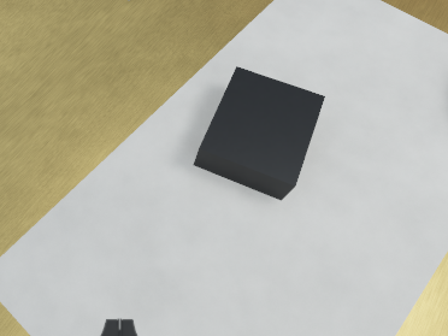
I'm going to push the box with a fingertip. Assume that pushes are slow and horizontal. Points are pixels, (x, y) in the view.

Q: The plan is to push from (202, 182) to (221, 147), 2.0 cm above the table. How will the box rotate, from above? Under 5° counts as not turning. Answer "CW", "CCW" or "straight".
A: CW

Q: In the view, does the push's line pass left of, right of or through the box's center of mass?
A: Left of it
